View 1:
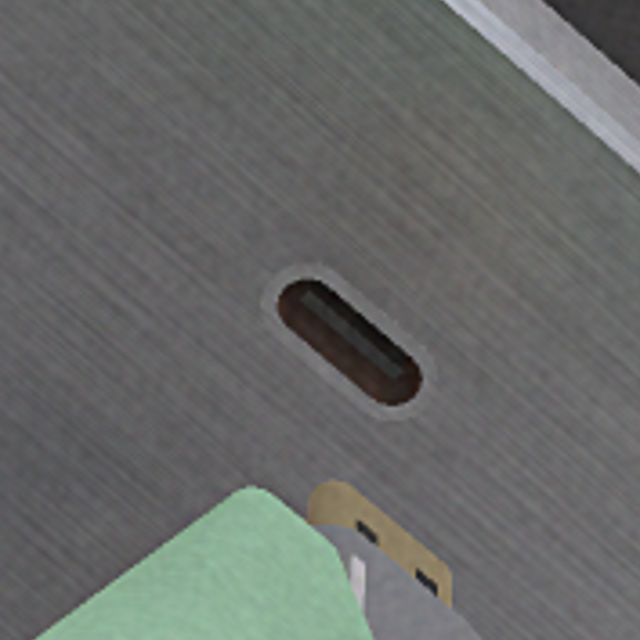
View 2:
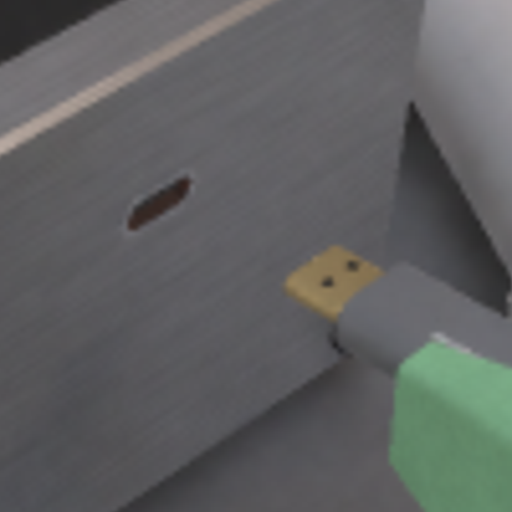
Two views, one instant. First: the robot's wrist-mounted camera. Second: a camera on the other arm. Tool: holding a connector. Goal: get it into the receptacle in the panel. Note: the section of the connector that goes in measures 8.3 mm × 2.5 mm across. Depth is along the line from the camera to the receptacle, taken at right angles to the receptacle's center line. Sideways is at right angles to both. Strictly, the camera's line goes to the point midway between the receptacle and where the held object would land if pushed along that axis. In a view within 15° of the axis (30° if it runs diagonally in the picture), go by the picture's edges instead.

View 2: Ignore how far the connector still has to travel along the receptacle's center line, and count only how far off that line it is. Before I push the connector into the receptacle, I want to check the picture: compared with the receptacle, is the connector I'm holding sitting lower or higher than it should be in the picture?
higher
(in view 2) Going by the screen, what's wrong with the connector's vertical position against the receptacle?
It's high
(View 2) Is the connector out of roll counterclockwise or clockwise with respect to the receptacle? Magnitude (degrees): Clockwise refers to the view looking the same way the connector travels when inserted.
0°
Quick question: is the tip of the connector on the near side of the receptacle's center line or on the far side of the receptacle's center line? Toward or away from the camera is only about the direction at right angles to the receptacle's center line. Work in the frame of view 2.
Far side
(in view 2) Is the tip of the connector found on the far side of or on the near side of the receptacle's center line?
Far side
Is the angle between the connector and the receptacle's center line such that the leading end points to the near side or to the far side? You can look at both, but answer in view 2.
Far side
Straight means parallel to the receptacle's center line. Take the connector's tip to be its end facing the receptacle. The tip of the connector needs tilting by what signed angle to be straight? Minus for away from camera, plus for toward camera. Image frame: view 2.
+2°
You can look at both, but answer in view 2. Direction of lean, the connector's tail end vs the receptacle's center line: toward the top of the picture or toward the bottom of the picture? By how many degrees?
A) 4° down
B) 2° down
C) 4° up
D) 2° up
C
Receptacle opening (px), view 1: [349, 342]
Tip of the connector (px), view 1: [380, 540]
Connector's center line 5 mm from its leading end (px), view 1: [377, 593]
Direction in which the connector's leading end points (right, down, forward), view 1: [0.00, -0.22, 0.98]
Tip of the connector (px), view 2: [310, 269]
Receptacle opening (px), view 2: [159, 203]
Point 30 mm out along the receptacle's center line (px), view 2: [410, 372]
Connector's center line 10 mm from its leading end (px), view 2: [398, 319]
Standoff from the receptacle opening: 15.5 mm
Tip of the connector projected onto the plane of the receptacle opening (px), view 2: [185, 185]
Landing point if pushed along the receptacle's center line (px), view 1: [405, 384]
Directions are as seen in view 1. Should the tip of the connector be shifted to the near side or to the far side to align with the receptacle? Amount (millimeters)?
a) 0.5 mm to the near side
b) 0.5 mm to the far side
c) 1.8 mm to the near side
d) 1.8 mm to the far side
c
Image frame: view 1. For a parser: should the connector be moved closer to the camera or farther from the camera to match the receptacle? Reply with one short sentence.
It should be moved closer to the camera.
